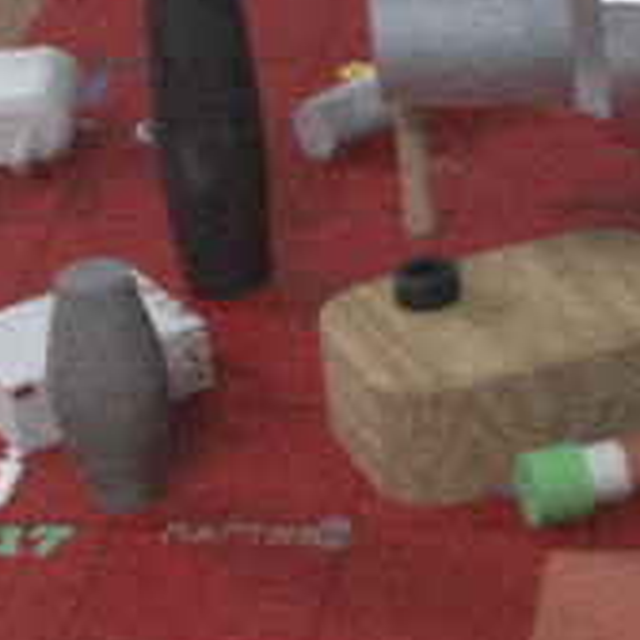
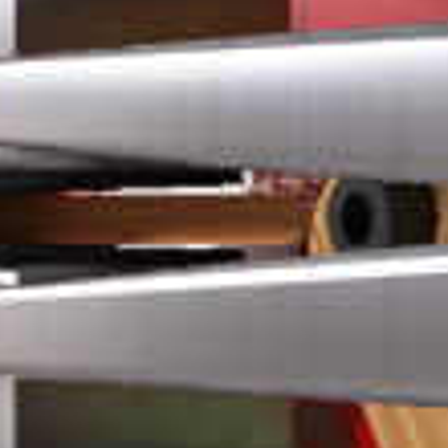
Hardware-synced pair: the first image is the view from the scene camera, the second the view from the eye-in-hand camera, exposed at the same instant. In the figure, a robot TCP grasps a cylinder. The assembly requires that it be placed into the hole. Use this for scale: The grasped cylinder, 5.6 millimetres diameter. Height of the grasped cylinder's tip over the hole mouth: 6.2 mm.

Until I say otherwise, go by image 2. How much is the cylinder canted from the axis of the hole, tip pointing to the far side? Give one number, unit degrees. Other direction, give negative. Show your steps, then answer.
Tip at [306, 218]
30 mm back along its center line: [55, 218]
If it were straight, that would be at [55, 218]
The difference has a component of 0.2 px to the near side
At about 4.07 px/mm, that's 0.2 / 4.07 = 0.0 mm
Its tail end leans asin(0.0 / 30) = 0° that way
So: 0
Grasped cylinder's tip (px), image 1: [423, 238]
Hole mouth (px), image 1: [425, 269]
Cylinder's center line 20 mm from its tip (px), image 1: [414, 135]
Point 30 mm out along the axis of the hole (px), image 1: [410, 116]
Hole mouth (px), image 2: [356, 218]
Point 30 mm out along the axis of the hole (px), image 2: [107, 218]
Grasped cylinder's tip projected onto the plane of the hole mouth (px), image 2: [357, 218]
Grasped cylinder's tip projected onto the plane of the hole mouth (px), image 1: [426, 269]
